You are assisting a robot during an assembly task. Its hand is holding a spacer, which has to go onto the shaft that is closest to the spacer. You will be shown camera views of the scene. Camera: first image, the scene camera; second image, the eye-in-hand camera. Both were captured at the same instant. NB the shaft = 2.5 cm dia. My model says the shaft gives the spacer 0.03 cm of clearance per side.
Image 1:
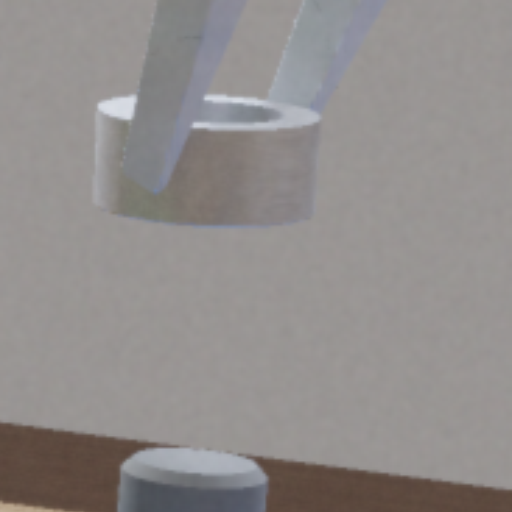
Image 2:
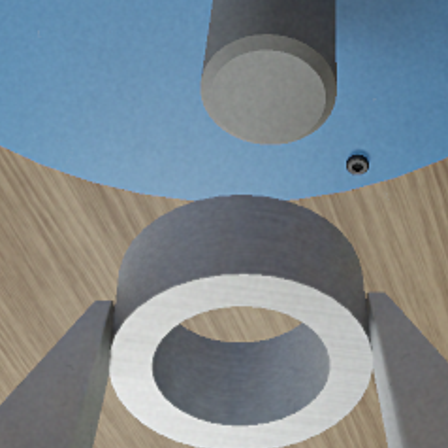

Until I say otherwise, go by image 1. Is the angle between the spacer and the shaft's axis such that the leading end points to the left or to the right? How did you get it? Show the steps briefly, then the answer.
Leading end at (204, 206)
10 mm back along its center line: (207, 148)
If it were straight, that would be at (209, 148)
The difference has a component of 1.9 px to the left
At about 5.93 px/mm, that's 1.9 / 5.93 = 0.3 mm
Its back end leans asin(0.3 / 10) = 2° that way, so its leading end points to the right
So: right

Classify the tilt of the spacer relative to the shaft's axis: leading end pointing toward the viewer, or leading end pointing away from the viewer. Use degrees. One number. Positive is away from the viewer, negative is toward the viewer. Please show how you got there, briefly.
If it were straight, the spacer would be seen about 83° from end-on
It's seen about 80° from end-on
Its back end leans 83 - 80 = 3° toward the viewer, so its leading end points away from the viewer
So: 3

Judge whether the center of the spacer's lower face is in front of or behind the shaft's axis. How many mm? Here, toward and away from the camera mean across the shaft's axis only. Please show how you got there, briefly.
Image 1: leading end at (204, 206), shaft at (195, 460)
Image 2: leading end at (240, 285), shaft at (267, 98)
Let g be the gap along the axis, d the offset away from image 1's camera, and s the offset to the right in image 1
s ≈ -2.1 mm
In image 1 it looks 43.0 mm out along the axis: 0.98 g + 0.2 d = 43.0
In image 2 it looks -2.2 mm across the axis (right is positive): -0.81 d - 0.59 s = -2.2
Solving: g = 43.0 mm, d = 4.2 mm
So: 4.2 mm behind
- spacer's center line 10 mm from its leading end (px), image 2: (241, 334)
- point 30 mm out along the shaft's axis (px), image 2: (260, 209)
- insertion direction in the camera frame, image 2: [0.04, -0.60, 0.80]
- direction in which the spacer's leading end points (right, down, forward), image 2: [-0.02, -0.60, 0.80]
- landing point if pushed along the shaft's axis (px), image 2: (254, 115)
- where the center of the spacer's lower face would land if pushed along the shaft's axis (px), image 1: (183, 455)

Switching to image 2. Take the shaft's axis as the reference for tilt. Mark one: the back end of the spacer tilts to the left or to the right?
right
